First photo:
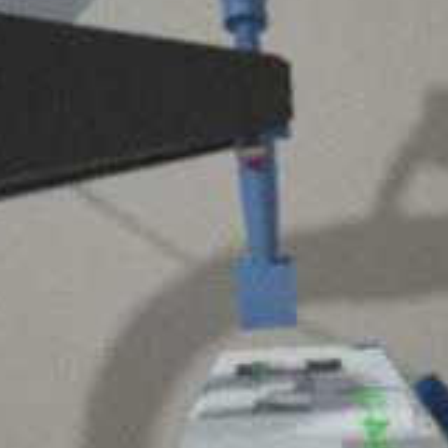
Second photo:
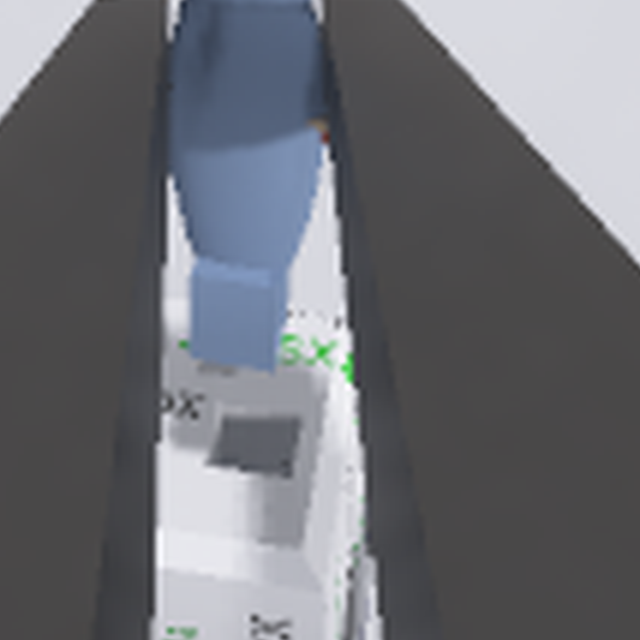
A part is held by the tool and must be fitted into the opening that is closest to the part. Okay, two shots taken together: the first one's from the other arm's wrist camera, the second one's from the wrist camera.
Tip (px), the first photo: (269, 323)
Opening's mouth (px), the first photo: (281, 403)
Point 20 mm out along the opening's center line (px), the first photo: (272, 267)
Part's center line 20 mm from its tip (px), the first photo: (258, 182)
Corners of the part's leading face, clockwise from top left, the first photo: (245, 319), (296, 315), (296, 327), (241, 330)
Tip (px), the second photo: (239, 338)
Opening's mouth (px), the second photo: (254, 440)
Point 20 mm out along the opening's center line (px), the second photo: (247, 255)
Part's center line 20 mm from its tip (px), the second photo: (244, 146)
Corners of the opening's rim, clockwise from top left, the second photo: (219, 404), (303, 415), (291, 478), (203, 465)
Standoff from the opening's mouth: 0.012 m
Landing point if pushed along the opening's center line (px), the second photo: (243, 446)
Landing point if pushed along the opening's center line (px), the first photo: (274, 402)
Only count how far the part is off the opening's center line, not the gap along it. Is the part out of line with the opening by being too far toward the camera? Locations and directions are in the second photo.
Yes
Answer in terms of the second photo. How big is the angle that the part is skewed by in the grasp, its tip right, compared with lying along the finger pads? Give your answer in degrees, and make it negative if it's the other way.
-3
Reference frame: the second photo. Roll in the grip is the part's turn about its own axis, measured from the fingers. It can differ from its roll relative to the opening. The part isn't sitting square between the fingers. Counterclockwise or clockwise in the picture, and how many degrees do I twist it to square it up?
Counterclockwise, 11°
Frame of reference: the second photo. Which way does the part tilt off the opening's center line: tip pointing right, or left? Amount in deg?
3 degrees left
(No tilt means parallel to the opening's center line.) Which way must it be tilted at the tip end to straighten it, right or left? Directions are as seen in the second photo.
right
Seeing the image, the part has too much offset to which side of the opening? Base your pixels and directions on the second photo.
The left
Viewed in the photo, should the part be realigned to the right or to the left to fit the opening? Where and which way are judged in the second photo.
Right
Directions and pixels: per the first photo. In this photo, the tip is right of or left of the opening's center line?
Left
